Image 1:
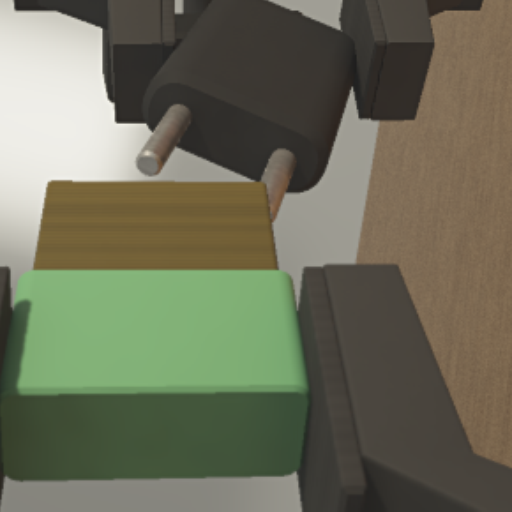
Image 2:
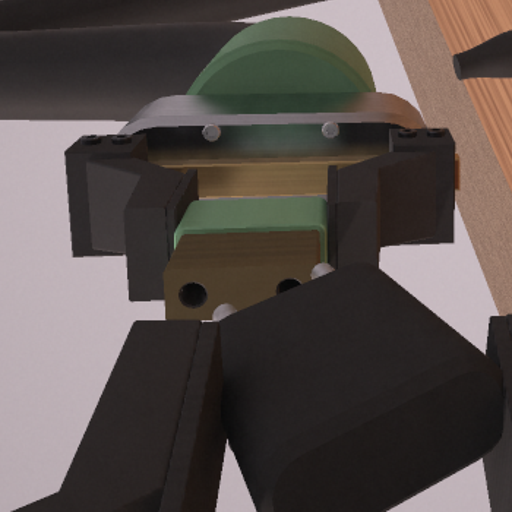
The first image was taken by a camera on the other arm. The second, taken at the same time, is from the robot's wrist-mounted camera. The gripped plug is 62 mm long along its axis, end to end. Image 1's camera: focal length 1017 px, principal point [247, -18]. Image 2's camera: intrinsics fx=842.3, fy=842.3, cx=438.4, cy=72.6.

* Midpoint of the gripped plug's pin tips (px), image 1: [204, 190]
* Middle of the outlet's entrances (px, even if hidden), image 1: [156, 213]
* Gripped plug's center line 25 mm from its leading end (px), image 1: [242, 117]
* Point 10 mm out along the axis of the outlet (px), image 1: [157, 169]
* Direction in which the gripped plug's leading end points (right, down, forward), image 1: [-0.23, 0.32, -0.92]
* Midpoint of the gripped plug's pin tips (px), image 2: [274, 293]
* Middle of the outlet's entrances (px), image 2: [242, 292]
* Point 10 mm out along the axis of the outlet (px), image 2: [236, 316]
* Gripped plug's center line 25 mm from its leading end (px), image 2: [310, 342]
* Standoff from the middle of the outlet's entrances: 12 mm
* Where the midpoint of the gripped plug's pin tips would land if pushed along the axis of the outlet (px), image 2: [278, 267]
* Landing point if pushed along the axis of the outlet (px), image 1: [207, 242]
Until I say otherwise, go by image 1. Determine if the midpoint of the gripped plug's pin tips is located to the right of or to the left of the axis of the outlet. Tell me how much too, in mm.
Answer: 7 mm right
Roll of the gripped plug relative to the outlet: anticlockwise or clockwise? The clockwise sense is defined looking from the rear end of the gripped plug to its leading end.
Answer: Anticlockwise
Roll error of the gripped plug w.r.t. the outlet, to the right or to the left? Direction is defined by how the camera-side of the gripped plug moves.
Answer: Right
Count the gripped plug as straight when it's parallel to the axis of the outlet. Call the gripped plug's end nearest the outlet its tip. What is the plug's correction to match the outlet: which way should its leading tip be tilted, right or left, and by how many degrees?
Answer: Right, 17 degrees
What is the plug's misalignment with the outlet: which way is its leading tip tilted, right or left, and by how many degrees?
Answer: Left, 17 degrees
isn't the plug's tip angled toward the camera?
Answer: yes
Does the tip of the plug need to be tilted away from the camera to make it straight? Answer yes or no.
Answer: yes
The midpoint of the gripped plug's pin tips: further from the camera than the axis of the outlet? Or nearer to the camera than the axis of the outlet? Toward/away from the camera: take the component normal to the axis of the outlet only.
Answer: Further
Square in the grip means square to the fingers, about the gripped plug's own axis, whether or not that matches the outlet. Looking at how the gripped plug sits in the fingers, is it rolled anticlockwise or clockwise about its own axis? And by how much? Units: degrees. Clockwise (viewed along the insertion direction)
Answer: 17 degrees anticlockwise
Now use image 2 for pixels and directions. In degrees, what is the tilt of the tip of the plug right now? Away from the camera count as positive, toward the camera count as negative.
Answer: +10°
